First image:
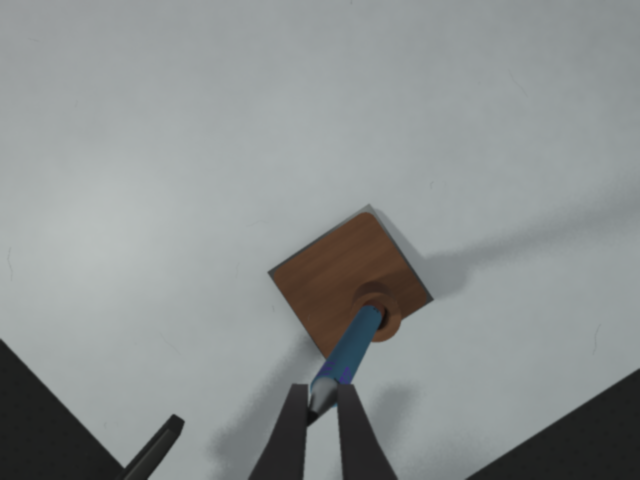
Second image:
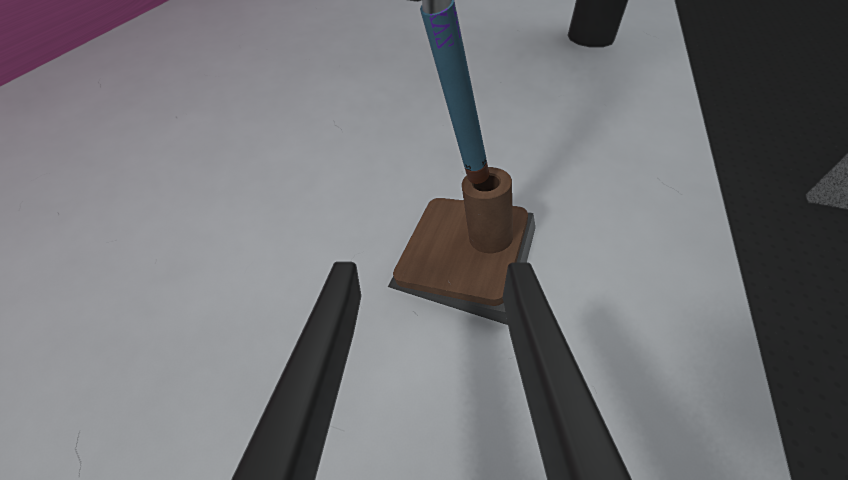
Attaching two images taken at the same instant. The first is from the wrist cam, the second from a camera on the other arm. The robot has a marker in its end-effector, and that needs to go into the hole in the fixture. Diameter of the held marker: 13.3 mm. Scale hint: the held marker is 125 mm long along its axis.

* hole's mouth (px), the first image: (375, 317)
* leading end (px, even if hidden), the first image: (373, 310)
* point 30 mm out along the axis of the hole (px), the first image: (377, 329)
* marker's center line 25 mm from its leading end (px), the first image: (365, 324)
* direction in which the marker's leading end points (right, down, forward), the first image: [0.29, -0.17, 0.94]
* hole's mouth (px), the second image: (486, 181)
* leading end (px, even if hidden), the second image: (478, 175)
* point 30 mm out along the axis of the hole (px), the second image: (482, 138)
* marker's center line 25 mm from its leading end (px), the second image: (471, 146)
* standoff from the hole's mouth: 2.8 mm
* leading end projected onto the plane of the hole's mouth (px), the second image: (478, 179)
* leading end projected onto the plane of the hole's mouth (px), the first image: (373, 309)
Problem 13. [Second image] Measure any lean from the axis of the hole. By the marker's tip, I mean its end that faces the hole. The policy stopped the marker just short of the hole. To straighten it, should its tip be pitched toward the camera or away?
Its tip should be pitched toward the camera.
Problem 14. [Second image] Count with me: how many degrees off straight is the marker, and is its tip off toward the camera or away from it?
12 degrees, away from the camera.
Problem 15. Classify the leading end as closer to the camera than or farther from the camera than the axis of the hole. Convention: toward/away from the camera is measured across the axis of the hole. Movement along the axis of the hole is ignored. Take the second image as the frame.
farther
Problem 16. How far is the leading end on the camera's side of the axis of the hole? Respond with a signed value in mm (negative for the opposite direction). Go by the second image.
-3.0
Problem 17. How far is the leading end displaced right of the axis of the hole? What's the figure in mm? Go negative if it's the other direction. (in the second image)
-4.3
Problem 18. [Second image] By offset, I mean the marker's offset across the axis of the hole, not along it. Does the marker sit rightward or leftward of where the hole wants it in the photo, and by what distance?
Leftward, 4.3 mm
